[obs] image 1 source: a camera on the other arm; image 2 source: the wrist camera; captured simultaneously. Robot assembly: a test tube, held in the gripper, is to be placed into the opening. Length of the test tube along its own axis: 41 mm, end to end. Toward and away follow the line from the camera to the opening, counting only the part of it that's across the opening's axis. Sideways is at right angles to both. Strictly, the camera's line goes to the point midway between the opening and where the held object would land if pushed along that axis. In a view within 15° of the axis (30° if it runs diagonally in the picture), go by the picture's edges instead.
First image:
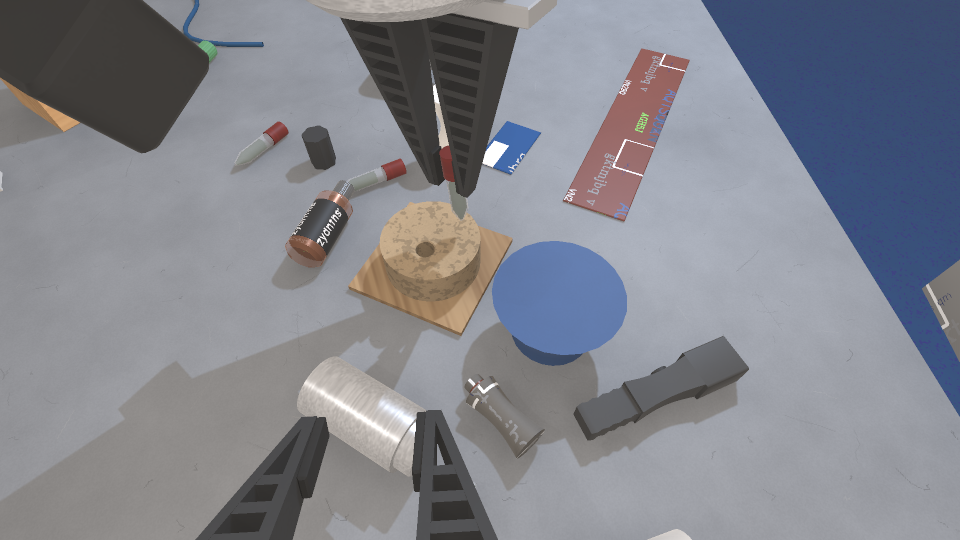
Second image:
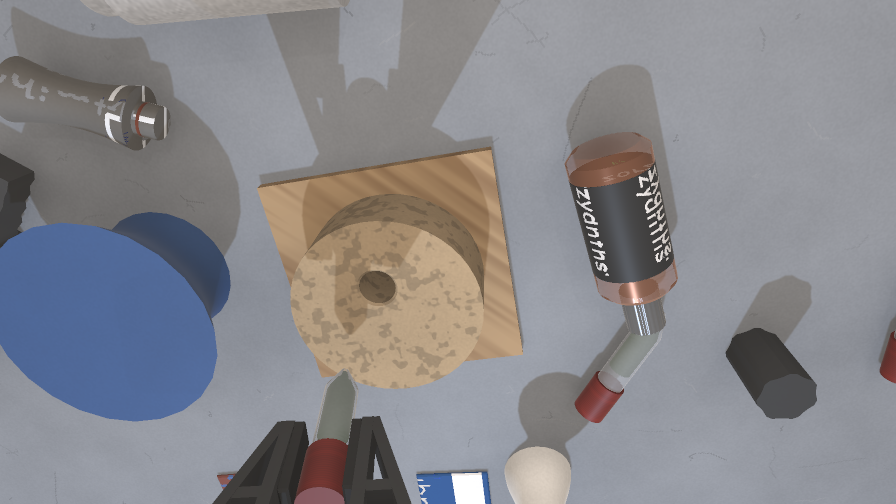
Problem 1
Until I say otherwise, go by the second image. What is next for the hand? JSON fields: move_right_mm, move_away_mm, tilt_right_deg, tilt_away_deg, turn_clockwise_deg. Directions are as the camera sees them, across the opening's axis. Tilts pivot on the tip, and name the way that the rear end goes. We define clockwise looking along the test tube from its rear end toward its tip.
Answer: {"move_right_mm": 0.4, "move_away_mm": -21.5, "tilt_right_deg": -6, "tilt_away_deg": 2, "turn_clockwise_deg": 0}
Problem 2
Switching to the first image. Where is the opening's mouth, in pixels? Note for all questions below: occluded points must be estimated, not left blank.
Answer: [425, 248]
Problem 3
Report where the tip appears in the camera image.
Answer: [461, 219]
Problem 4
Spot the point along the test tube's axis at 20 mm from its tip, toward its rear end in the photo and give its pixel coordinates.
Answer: [456, 188]
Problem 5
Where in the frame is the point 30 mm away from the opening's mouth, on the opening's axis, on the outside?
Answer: [418, 207]
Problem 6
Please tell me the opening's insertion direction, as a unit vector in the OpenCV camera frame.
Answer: [0.01, 0.58, 0.81]
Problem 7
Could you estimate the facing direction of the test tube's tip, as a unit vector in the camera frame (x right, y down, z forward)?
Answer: [0.09, 0.64, 0.76]
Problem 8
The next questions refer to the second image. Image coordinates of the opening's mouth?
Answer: [377, 288]
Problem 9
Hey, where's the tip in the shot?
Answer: [345, 371]
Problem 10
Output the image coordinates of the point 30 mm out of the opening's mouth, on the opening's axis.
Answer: [351, 359]
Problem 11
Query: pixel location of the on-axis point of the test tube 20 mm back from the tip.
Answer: [334, 427]
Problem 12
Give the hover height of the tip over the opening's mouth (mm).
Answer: 8.3
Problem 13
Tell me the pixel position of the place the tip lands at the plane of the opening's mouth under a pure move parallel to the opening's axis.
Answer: [352, 352]
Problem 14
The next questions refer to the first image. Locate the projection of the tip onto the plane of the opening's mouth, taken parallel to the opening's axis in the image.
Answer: [462, 230]
